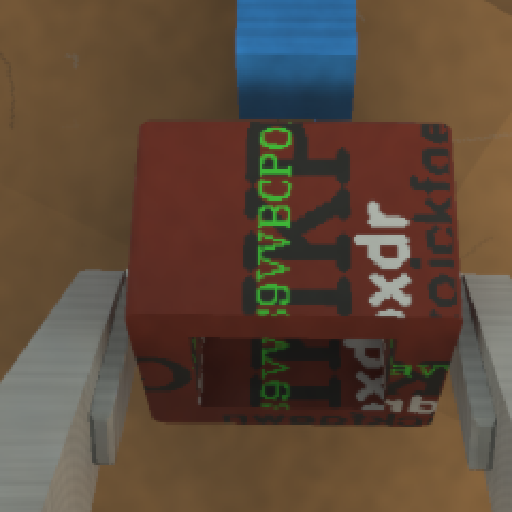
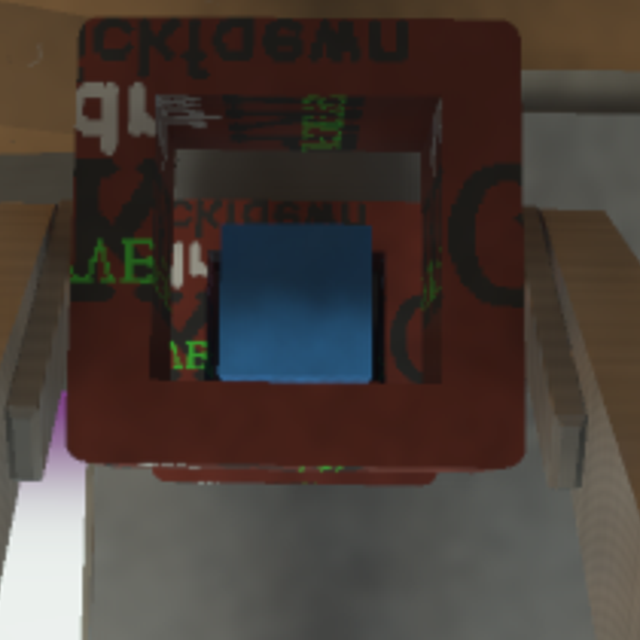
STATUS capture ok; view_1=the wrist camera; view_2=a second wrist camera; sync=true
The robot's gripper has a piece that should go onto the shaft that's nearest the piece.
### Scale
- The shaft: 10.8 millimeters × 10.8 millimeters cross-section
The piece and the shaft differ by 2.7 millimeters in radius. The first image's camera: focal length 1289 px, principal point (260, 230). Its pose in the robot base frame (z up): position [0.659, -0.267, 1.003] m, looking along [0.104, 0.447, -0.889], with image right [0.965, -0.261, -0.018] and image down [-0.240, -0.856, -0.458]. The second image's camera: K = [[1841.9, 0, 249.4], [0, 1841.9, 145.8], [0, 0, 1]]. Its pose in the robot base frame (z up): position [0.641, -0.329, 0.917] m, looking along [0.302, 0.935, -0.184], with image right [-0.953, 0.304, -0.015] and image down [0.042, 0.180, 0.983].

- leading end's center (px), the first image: (294, 195)
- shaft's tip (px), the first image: (295, 88)
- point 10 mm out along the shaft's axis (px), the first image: (294, 183)
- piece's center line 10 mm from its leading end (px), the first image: (293, 298)
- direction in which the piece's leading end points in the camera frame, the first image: [0.02, -0.89, 0.45]
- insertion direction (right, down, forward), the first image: [0.02, -0.89, 0.46]
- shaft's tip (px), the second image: (295, 299)
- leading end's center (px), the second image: (296, 273)
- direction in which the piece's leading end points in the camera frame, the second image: [0.02, 0.19, 0.98]
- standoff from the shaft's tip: 10.9 mm
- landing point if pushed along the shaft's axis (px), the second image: (296, 291)
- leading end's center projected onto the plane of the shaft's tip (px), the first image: (295, 92)

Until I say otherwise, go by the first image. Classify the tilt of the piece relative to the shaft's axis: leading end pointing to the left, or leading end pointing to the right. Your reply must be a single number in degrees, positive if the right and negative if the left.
0

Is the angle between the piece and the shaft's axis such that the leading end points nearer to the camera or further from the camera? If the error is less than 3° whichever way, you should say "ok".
ok

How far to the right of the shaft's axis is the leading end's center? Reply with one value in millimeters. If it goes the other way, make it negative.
0.0
